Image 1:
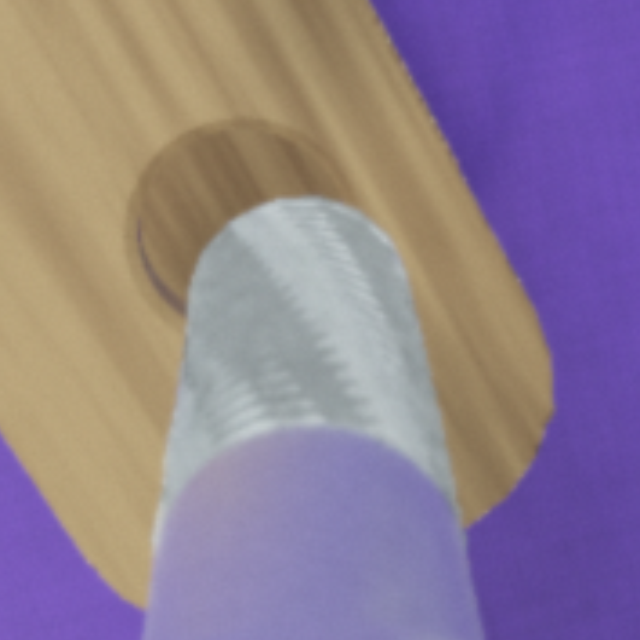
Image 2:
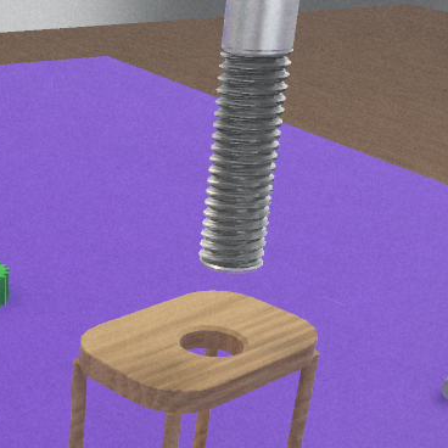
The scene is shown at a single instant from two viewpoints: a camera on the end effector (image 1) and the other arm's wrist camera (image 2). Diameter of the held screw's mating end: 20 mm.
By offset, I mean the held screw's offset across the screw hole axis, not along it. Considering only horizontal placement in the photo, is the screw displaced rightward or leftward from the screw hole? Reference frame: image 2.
It's displaced rightward.
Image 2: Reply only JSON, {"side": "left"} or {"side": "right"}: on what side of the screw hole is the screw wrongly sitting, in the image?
{"side": "right"}
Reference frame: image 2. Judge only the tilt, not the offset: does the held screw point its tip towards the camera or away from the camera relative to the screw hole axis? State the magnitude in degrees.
Towards, 2°
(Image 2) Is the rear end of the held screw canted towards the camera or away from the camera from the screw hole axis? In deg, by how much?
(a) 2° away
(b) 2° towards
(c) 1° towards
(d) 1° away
a
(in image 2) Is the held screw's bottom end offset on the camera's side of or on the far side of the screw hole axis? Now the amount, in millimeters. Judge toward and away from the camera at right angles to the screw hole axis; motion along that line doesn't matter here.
Camera's side, 4 mm
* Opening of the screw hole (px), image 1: (243, 237)
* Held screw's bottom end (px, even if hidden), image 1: (301, 304)
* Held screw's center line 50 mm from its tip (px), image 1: (307, 503)
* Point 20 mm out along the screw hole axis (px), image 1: (247, 290)
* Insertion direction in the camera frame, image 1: [-0.06, -0.40, 0.91]
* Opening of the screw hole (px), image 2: (211, 340)
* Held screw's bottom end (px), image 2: (230, 263)
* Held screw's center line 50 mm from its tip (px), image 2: (251, 94)
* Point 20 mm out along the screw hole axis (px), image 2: (219, 283)
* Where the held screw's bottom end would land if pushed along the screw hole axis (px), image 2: (219, 346)
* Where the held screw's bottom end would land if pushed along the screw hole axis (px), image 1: (288, 227)
